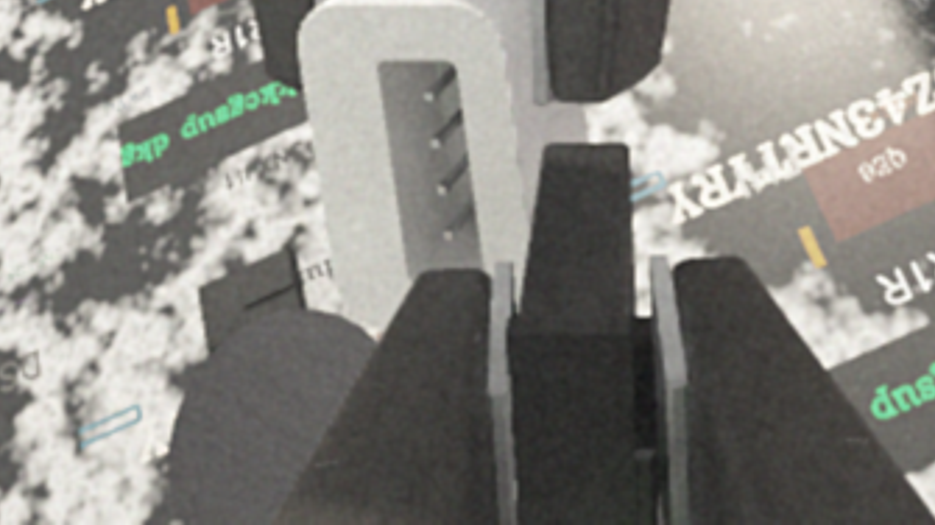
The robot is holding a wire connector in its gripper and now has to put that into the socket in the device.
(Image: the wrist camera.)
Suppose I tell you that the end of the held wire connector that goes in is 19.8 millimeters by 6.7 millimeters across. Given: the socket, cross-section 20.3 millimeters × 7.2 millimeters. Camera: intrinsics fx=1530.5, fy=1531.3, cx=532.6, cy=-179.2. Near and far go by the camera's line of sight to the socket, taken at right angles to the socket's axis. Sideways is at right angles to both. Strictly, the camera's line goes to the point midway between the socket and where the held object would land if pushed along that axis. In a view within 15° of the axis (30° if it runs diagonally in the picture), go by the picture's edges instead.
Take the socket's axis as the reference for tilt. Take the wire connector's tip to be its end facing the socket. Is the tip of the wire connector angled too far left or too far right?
Too far left
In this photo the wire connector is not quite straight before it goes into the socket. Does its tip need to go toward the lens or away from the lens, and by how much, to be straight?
Toward the lens, 10°
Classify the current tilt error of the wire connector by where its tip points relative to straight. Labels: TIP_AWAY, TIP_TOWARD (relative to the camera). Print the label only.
TIP_AWAY
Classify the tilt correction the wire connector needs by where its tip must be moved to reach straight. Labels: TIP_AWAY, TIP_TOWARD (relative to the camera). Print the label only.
TIP_TOWARD
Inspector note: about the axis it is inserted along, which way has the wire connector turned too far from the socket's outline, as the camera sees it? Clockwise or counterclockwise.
clockwise
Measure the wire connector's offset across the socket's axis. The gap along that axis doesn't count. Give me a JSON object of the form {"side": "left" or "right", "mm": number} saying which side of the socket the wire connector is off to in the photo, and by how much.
{"side": "right", "mm": 14}
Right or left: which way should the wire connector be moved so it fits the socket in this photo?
left
